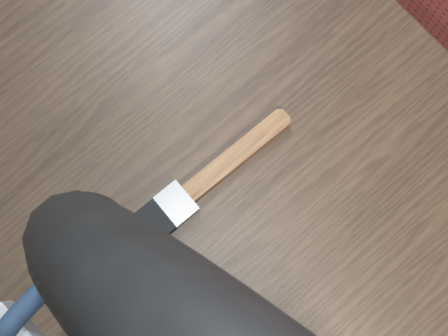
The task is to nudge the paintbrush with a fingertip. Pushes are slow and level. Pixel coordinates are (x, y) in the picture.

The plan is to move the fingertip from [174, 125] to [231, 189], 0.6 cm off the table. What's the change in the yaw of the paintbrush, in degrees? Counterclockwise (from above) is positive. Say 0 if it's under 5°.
-23
